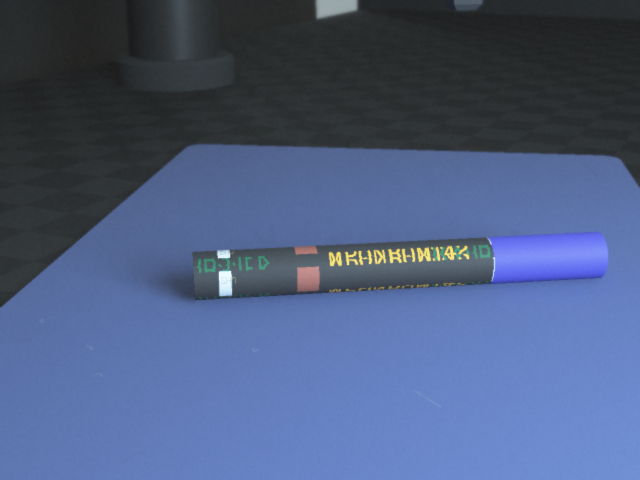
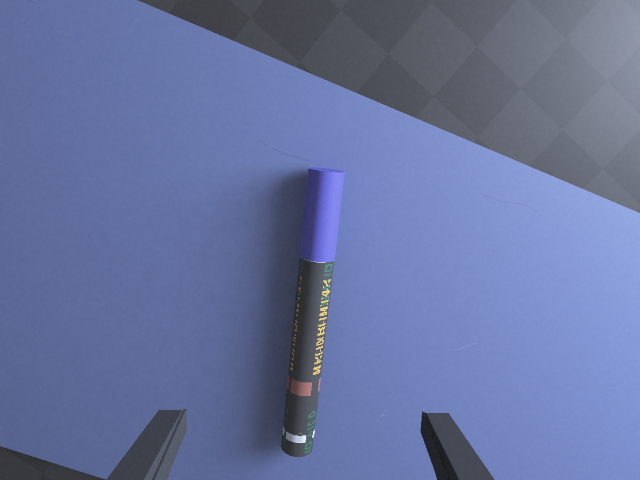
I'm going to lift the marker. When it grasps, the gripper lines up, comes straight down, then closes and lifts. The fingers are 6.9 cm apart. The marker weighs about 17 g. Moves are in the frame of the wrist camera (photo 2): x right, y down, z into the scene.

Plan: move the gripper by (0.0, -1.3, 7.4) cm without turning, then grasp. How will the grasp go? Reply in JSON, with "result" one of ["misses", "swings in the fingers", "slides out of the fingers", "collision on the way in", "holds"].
{"result": "misses"}

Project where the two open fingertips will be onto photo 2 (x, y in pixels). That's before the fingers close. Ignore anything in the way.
(231, 327) and (385, 329)

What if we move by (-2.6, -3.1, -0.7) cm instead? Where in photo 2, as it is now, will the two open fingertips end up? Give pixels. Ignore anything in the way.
(86, 316) and (333, 320)

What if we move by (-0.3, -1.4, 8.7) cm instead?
(230, 321) and (375, 323)
